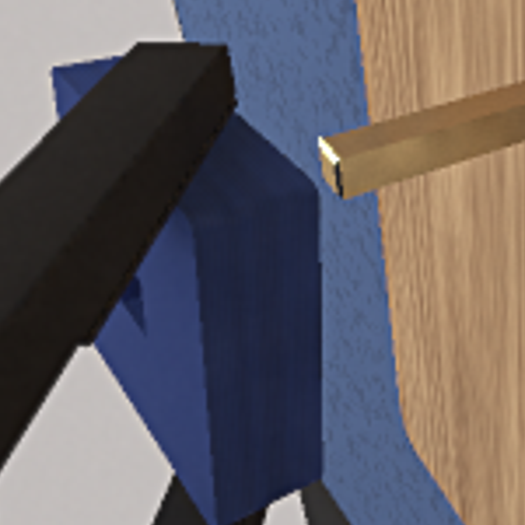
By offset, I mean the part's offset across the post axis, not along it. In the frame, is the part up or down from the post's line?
It's down from the line in the frame.

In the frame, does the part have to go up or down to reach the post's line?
It has to go up in the frame.

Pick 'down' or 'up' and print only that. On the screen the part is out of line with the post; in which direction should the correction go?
up

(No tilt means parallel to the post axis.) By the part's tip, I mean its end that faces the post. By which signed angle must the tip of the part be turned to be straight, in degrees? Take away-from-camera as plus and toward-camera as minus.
-10°

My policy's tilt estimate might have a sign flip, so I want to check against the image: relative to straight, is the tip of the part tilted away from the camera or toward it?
The tip is tilted away from the camera.

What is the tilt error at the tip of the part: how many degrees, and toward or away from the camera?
10° away from the camera
